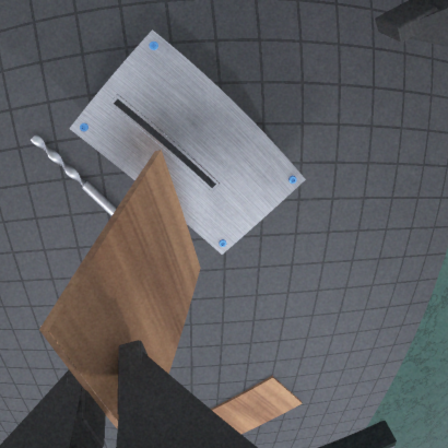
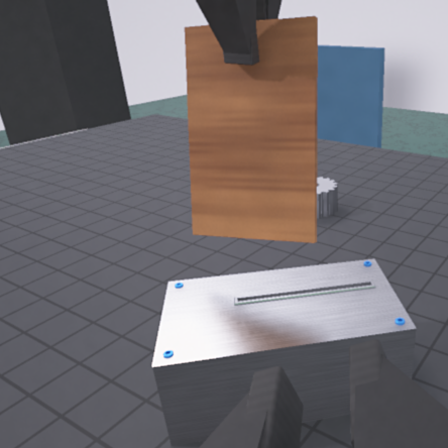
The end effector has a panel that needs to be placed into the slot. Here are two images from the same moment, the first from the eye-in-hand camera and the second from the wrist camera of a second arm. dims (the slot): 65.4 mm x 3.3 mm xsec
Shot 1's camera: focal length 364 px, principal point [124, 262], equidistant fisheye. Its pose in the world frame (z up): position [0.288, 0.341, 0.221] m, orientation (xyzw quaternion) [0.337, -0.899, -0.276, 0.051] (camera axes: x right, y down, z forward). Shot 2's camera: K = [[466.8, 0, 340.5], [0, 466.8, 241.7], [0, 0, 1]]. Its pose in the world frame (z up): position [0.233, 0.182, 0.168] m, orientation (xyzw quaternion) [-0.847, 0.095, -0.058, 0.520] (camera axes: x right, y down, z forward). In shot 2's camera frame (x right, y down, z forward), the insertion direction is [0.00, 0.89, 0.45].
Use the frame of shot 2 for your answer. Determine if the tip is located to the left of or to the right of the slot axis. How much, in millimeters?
left, 24 mm

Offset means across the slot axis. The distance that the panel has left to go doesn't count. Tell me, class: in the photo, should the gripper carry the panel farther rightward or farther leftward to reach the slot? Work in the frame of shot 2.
It should carry it farther rightward.

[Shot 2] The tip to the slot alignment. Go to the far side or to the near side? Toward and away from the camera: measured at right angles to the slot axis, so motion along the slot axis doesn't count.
near side

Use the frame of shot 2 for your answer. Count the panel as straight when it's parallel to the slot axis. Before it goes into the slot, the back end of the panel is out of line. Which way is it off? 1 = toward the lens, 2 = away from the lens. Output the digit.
2

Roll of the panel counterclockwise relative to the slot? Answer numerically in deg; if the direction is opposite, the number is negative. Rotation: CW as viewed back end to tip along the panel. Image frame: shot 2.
-31

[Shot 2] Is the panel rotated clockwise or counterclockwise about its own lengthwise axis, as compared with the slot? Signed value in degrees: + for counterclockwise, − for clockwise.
-31

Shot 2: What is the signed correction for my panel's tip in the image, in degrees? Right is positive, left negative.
3°

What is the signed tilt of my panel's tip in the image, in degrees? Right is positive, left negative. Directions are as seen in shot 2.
-3°
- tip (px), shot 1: [180, 214]
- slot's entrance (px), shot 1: [167, 144]
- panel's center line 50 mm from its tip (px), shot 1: [150, 289]
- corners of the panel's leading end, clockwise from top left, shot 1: [155, 150], [161, 149], [200, 267], [195, 268]
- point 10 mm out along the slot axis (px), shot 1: [167, 148]
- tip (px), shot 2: [252, 238]
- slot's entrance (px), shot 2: [306, 291]
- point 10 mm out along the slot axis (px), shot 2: [305, 273]
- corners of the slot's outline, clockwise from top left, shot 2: [237, 297], [370, 281], [372, 285], [237, 301]
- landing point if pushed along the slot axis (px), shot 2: [256, 279]
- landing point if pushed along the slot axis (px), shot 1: [178, 195]
